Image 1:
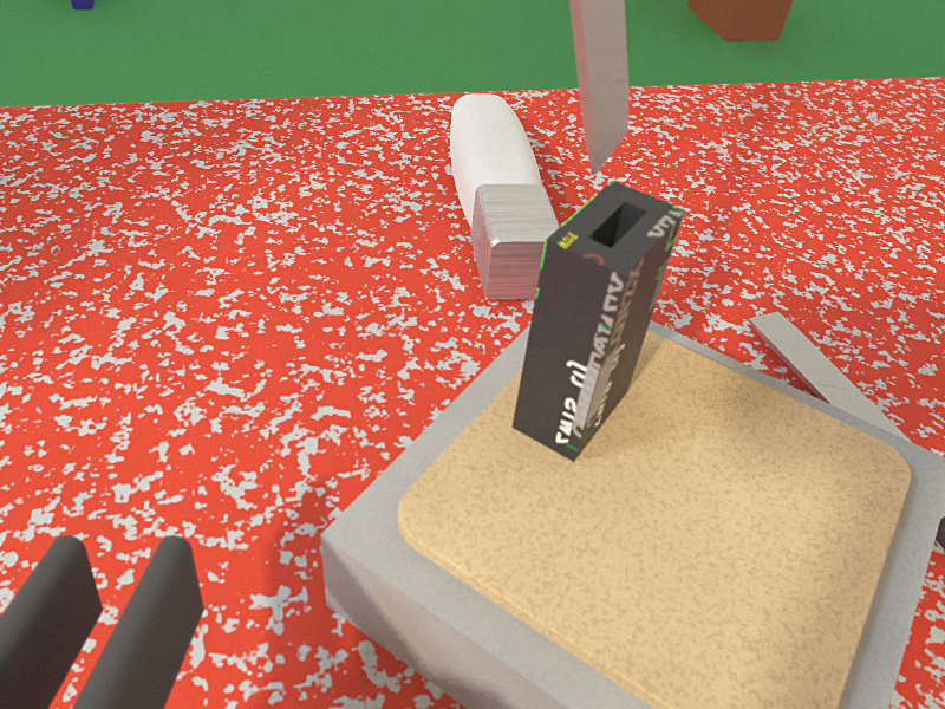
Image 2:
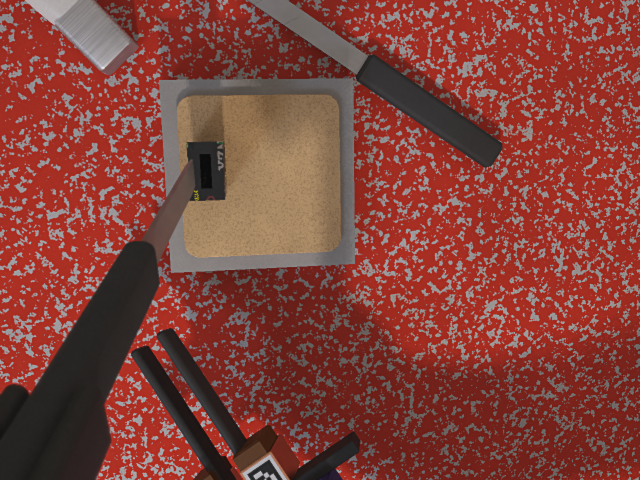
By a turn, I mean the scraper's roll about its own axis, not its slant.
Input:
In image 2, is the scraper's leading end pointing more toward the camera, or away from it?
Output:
Away
